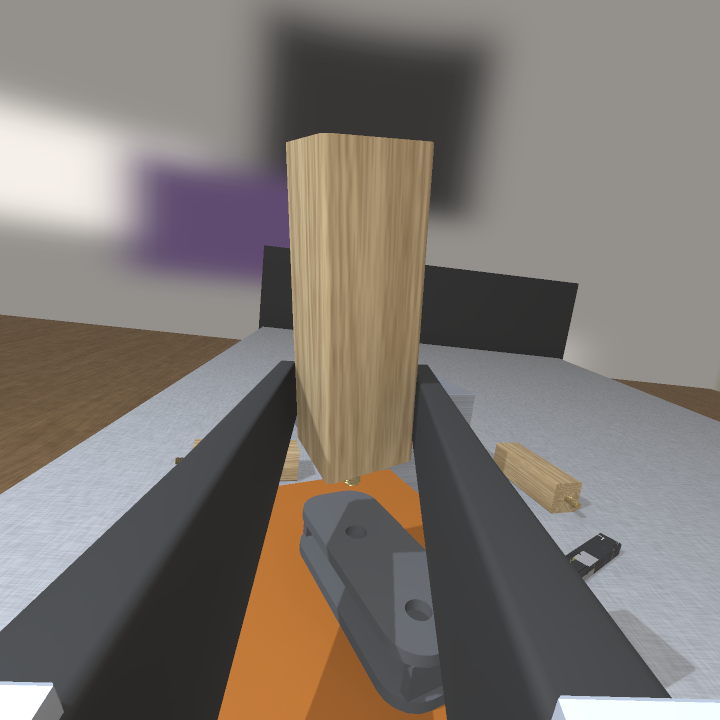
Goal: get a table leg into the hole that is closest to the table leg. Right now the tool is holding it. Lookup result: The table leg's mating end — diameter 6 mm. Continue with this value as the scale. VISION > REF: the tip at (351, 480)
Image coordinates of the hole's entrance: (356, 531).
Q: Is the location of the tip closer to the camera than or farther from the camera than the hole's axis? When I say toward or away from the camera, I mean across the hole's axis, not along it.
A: farther
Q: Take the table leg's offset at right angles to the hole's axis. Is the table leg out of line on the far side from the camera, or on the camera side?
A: On the far side from the camera, 2.4 mm.
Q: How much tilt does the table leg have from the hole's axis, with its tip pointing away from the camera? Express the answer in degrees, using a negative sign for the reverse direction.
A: 11
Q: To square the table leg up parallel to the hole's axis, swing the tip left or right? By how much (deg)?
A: left, 5 degrees
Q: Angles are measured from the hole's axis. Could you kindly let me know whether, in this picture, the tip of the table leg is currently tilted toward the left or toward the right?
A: The tip is tilted toward the right.
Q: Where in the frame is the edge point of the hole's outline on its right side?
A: (367, 533)
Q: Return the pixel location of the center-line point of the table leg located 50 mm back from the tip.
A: (353, 339)
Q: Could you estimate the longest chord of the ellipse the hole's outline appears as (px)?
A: 22 px
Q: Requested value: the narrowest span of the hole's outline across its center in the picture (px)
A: 13 px
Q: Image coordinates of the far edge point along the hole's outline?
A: (356, 525)
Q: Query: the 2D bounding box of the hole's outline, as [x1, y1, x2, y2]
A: [345, 525, 367, 538]
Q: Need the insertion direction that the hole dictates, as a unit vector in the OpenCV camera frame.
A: [-0.12, 0.97, 0.20]
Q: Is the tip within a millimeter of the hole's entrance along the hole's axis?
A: no
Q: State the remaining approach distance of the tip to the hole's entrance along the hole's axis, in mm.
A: 17.1 mm
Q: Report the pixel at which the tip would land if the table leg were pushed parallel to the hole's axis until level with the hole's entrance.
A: (346, 526)
